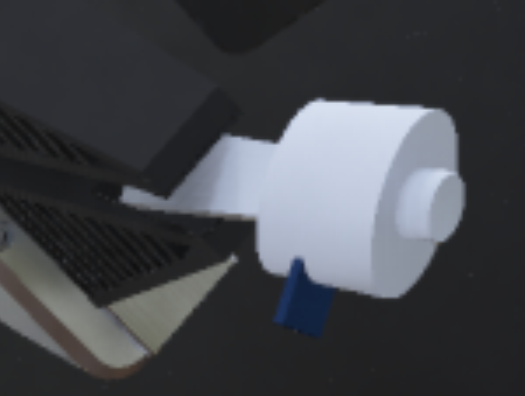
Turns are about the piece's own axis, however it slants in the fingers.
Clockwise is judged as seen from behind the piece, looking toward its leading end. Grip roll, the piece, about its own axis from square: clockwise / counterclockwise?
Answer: Clockwise
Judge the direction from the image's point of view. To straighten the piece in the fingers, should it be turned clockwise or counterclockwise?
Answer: Clockwise
